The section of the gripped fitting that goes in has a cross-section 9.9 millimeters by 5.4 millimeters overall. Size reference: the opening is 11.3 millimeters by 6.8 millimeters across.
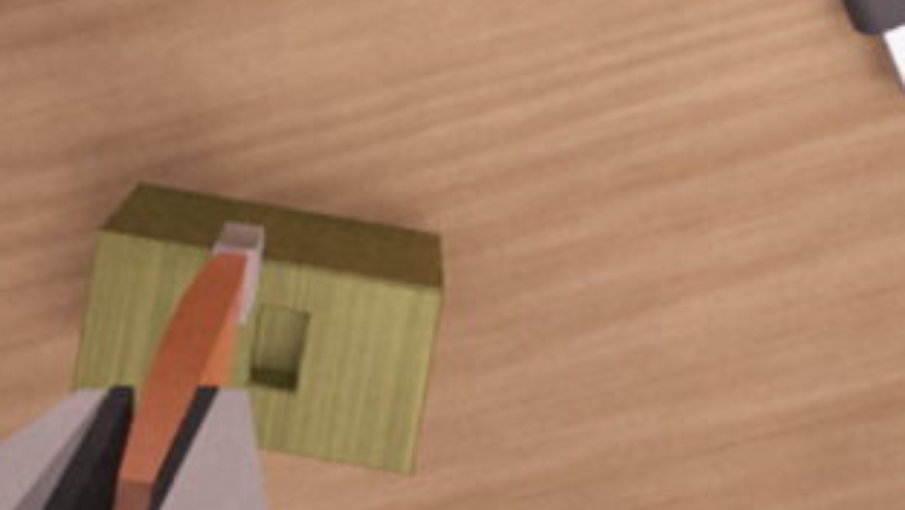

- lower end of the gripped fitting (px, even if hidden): [241, 258]
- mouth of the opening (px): [277, 349]
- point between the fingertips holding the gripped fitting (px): [166, 433]
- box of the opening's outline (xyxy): [247, 307, 307, 392]
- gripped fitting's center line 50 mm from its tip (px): [140, 495]
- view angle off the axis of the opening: 28.1°
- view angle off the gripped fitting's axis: 24.6°
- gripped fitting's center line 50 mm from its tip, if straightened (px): [141, 494]
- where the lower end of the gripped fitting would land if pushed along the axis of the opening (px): [244, 251]
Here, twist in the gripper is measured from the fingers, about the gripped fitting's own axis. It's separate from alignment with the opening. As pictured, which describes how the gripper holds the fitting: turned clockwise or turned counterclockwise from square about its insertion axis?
It's held turned clockwise from square.
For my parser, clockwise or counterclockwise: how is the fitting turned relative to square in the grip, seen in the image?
clockwise
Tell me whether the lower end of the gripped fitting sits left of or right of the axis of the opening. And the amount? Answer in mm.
left, 9.0 mm
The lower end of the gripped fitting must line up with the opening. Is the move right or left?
right
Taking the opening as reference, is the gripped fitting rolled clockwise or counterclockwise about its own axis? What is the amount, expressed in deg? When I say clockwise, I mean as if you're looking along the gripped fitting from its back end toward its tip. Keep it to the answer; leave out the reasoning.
counterclockwise, 1.6°
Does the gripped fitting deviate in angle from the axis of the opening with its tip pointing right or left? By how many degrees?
right, 0.1°
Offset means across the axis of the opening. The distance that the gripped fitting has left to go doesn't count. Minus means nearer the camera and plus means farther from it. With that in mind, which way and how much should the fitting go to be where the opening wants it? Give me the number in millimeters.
+11.8 mm
